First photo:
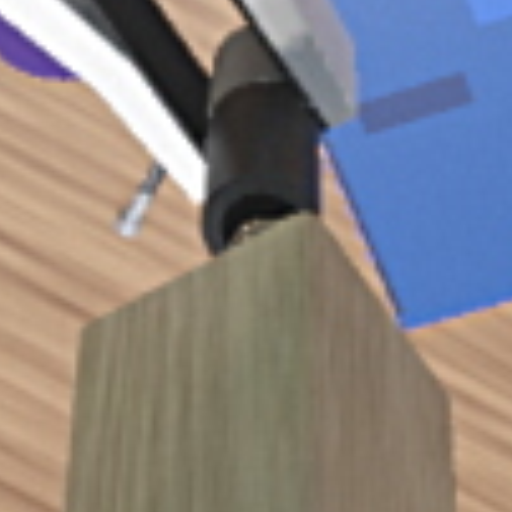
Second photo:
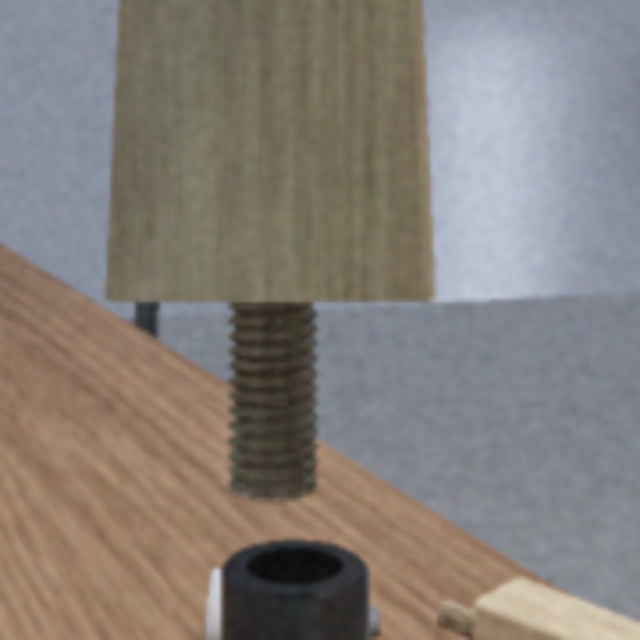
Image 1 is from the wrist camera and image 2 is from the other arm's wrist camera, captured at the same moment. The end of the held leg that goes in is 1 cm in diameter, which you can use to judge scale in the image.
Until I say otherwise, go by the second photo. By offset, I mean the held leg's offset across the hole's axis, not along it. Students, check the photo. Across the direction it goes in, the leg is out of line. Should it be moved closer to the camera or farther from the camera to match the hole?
Farther
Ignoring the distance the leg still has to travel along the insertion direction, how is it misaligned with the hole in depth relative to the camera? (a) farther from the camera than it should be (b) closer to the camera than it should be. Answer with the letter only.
b
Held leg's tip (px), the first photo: (268, 250)
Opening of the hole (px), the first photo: (261, 227)
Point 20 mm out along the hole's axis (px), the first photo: (258, 325)
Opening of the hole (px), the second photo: (294, 565)
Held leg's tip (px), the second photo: (273, 488)
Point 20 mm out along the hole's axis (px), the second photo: (294, 380)
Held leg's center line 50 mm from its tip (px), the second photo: (273, 24)
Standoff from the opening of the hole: 0.89 cm
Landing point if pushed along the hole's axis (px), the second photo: (273, 572)
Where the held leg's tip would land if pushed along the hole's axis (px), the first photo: (268, 209)
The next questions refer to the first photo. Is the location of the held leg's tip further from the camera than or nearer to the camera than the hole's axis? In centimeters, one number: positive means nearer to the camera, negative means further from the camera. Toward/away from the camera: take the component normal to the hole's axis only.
0.28
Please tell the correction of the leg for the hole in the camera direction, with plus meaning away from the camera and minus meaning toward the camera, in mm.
+2.8 mm
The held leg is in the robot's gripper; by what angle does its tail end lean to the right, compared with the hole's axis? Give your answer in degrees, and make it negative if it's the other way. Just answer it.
0
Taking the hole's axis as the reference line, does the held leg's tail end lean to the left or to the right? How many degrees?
0°
